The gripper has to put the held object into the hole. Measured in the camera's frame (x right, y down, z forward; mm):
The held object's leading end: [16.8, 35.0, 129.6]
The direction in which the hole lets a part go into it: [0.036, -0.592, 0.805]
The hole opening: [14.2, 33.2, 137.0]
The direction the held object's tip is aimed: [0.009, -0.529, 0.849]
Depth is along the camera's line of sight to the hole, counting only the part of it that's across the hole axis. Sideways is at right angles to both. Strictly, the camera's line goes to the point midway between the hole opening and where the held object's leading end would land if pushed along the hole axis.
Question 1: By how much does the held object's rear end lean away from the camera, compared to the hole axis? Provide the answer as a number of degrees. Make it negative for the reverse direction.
-4
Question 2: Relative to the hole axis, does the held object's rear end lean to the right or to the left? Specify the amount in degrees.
2° right
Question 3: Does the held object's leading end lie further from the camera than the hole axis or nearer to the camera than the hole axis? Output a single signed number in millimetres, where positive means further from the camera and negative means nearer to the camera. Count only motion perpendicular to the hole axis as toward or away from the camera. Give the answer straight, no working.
-3
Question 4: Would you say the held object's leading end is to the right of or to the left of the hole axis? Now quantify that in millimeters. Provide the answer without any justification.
3 mm right
